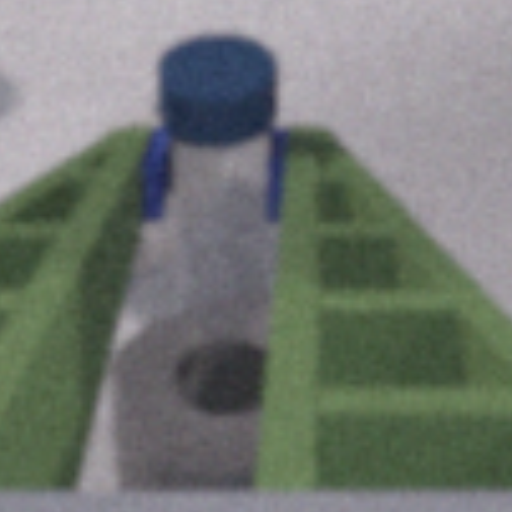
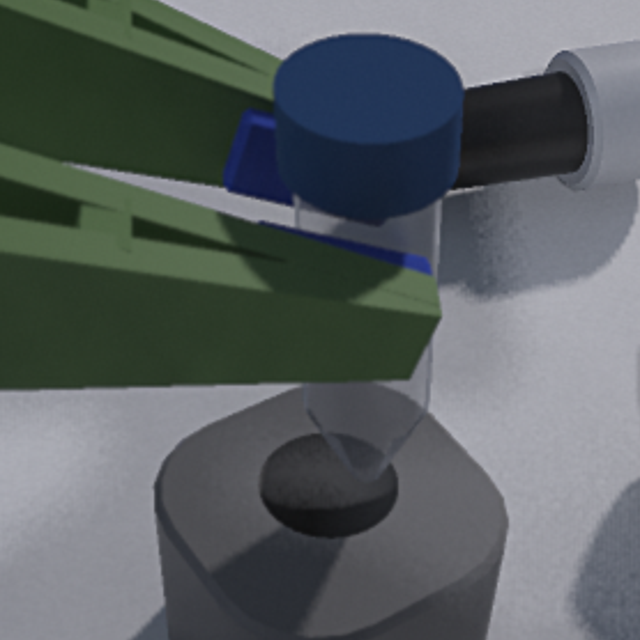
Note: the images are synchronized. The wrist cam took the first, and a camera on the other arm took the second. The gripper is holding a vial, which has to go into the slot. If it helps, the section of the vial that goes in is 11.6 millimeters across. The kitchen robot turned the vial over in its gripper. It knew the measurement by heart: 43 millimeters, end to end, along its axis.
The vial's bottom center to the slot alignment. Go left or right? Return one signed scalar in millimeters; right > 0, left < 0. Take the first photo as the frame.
-0.2
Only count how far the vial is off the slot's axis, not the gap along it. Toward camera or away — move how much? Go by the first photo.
3.6 mm toward the camera.
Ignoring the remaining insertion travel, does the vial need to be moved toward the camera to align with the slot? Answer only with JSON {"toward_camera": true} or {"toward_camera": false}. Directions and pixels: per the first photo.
{"toward_camera": true}
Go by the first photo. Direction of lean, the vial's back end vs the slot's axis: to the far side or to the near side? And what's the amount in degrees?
2° to the near side
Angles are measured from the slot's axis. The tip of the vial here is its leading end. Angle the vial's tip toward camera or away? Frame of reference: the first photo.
toward
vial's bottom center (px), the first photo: (227, 347)
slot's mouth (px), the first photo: (227, 376)
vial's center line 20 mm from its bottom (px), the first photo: (223, 223)
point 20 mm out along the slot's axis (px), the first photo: (222, 248)
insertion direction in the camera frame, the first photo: [0.00, 0.90, 0.44]
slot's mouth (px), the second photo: (329, 483)
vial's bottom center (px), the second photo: (366, 471)
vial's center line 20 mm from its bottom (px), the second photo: (367, 318)
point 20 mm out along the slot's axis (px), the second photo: (335, 333)
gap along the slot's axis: 1.6 mm
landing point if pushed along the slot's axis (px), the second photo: (365, 481)
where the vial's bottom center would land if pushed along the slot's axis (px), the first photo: (228, 356)
